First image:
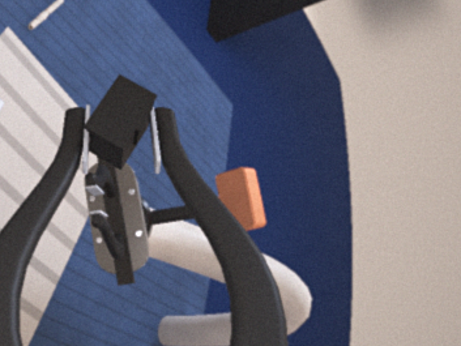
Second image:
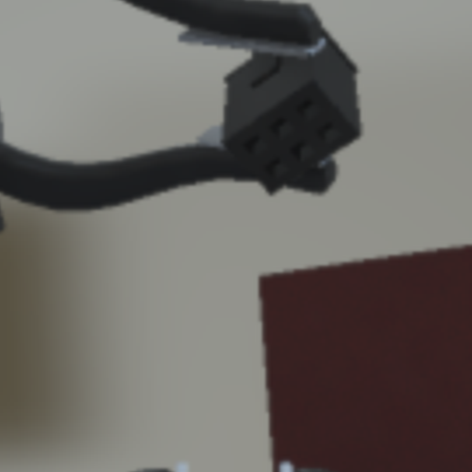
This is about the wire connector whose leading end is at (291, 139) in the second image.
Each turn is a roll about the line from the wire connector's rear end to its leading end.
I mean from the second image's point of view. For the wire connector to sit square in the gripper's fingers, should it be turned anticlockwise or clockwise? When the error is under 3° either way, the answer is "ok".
clockwise
